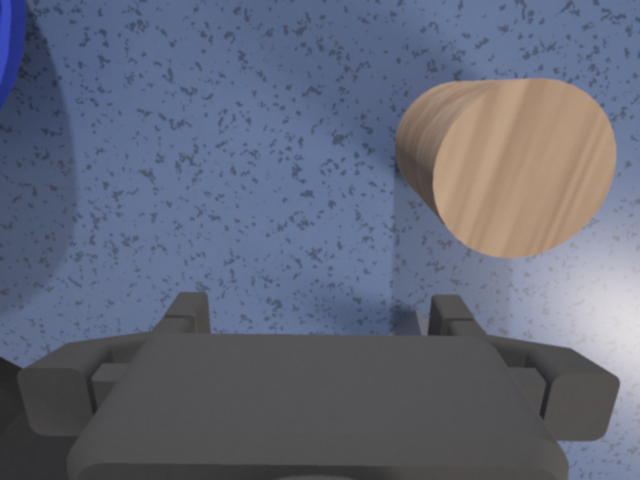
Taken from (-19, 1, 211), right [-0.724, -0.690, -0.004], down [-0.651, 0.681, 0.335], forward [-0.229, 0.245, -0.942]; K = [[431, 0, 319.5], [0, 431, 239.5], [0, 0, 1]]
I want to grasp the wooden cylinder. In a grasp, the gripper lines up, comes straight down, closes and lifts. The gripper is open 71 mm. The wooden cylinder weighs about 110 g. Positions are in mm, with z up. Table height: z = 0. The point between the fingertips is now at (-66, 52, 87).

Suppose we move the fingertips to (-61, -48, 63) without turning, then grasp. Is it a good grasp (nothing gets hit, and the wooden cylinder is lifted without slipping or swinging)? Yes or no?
No

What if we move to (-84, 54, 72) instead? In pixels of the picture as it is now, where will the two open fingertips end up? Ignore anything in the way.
(252, 325) and (445, 327)
